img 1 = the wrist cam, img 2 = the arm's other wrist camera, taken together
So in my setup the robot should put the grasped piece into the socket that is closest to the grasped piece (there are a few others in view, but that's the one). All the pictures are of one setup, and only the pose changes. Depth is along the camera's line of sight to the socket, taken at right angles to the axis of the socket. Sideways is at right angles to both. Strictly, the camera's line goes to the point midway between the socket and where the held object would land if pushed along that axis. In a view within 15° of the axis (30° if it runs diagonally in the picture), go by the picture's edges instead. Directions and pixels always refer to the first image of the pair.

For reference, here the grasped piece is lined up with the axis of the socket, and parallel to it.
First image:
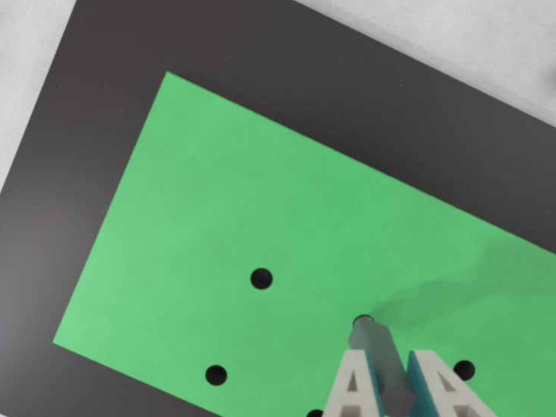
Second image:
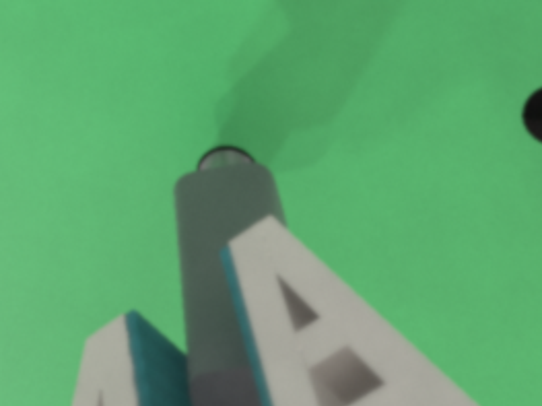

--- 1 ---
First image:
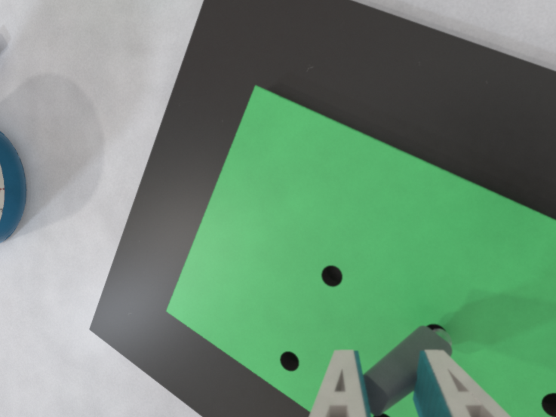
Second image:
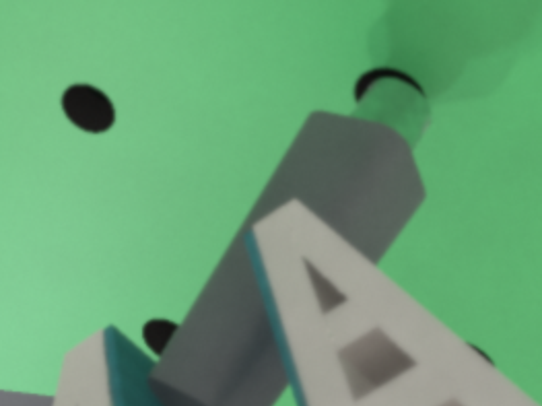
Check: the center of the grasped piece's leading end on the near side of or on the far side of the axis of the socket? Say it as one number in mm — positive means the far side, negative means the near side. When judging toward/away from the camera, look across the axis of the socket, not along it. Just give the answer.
0.1
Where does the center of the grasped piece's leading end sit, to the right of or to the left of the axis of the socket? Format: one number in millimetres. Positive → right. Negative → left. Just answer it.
1.8
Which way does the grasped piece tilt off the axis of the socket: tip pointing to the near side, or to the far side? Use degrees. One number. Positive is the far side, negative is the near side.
1
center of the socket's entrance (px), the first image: (434, 335)
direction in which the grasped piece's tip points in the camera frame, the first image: [0.67, -0.04, 0.74]
